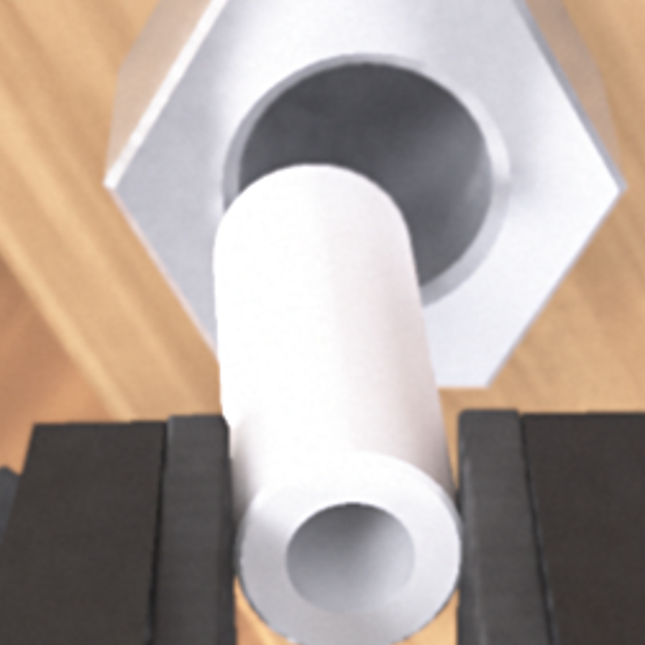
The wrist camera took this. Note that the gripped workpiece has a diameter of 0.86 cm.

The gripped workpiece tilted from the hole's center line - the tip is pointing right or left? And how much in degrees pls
Left, 3°

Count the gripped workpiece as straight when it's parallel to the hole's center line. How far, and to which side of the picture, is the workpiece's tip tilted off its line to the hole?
3° to the left

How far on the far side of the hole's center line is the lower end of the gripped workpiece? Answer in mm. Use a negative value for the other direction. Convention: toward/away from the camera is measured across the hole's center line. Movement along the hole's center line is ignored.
3.0

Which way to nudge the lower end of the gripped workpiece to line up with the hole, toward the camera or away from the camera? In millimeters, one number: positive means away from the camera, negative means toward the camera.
-3.0

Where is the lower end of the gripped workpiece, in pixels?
[313, 256]

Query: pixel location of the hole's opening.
[366, 189]

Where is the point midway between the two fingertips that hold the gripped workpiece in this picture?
[345, 533]

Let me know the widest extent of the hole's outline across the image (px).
256 px

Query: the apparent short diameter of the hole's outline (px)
236 px

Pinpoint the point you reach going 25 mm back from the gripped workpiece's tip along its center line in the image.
[347, 537]

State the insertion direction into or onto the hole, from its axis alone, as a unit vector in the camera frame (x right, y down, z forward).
[-0.01, -0.52, 0.86]

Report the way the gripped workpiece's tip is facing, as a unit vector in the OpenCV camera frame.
[-0.06, -0.52, 0.85]

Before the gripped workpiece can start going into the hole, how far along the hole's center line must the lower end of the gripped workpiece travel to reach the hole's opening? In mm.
0.3 mm

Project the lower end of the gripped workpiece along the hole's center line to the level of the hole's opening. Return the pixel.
[313, 252]
